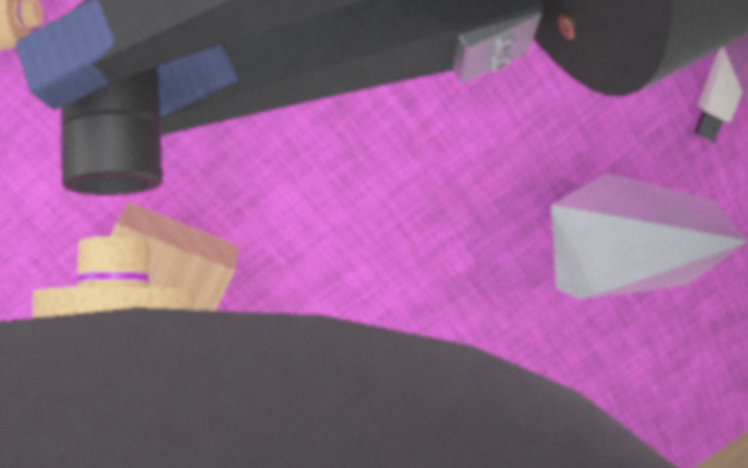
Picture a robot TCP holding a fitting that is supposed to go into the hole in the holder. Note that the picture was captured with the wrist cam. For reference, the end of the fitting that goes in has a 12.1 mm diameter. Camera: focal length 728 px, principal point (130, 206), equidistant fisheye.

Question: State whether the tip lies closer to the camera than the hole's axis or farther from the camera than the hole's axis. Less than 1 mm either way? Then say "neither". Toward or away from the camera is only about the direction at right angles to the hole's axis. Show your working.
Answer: Tip at (113, 241), hole at (112, 185)
Gap along the axis ≈ 9.4 mm
Pushed straight in, it lands at (112, 188)
Its miss has a component of 2.8 px farther from the camera
Scale that way ≈ 1.29 px/mm
Offset = 2.8 / 1.29 = 2.2 mm
Answer: Farther
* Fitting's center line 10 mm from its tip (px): (113, 299)
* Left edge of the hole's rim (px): (76, 186)
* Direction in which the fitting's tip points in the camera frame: [0.00, -0.98, 0.20]
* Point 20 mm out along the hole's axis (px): (115, 302)
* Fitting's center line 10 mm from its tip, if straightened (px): (115, 299)
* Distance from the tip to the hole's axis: 2.2 mm
